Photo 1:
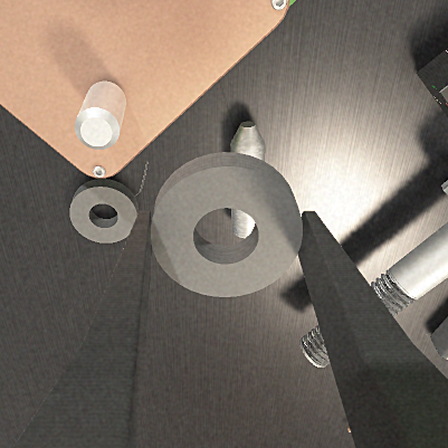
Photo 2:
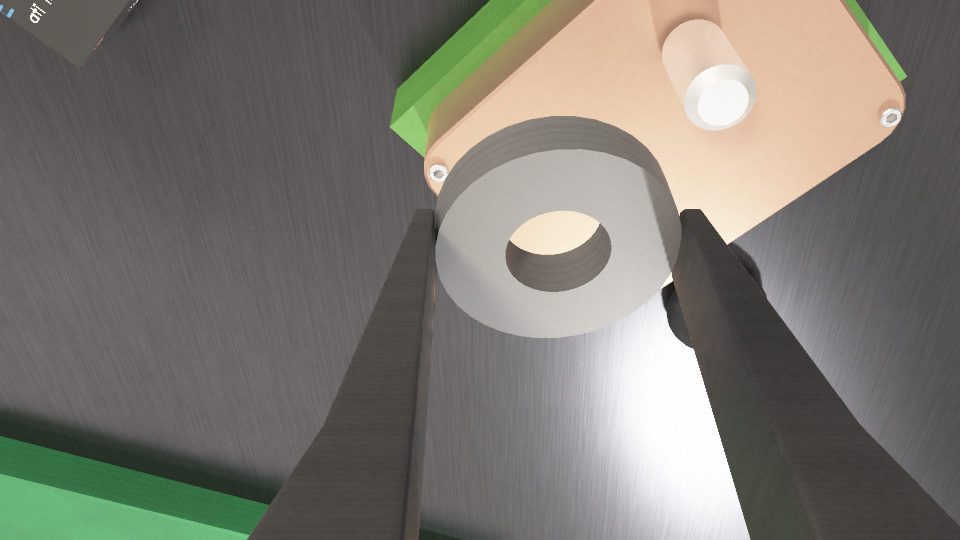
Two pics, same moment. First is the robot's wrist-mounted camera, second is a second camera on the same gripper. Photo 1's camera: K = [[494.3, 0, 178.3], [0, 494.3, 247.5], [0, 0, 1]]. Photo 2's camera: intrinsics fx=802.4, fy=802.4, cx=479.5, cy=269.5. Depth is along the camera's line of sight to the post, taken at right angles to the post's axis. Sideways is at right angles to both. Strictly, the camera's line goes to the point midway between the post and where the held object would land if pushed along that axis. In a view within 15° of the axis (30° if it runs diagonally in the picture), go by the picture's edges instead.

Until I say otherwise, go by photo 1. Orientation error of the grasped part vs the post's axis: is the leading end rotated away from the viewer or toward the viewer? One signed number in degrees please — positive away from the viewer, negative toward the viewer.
4.4
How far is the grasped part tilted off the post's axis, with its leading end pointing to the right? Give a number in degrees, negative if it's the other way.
3.1
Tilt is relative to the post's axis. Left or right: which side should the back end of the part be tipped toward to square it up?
Right
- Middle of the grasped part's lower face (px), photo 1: [224, 219]
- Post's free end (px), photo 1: [96, 132]
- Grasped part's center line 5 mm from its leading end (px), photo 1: [225, 230]
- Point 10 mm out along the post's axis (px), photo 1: [91, 147]
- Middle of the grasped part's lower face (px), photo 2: [551, 216]
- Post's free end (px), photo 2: [723, 102]
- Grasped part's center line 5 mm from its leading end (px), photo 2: [555, 239]
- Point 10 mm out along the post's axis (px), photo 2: [737, 128]
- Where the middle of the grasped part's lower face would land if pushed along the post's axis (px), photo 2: [535, 89]
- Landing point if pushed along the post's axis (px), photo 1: [214, 140]
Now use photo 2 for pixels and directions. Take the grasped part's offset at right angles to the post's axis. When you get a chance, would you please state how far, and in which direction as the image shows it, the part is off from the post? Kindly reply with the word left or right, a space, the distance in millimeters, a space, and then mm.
left 30.4 mm
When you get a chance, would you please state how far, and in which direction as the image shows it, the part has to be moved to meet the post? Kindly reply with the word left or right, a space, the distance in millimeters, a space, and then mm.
right 30.4 mm
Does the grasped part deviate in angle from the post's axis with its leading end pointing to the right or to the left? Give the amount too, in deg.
Left, 0.5 deg
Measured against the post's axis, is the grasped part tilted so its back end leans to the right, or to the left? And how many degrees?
Right, 0.5 deg
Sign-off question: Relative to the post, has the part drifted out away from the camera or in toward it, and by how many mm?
In toward the camera, 16.1 mm
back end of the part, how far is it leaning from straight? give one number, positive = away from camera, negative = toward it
+5.3°
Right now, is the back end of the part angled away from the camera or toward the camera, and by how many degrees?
Away from the camera, 5.3 degrees
